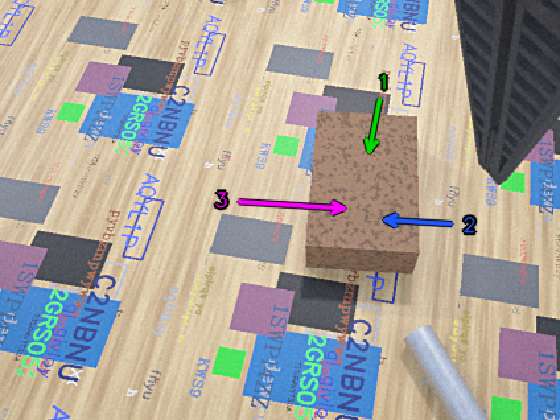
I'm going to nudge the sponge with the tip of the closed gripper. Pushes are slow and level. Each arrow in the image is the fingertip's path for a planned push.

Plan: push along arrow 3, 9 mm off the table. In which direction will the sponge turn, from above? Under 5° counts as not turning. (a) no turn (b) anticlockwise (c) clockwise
b
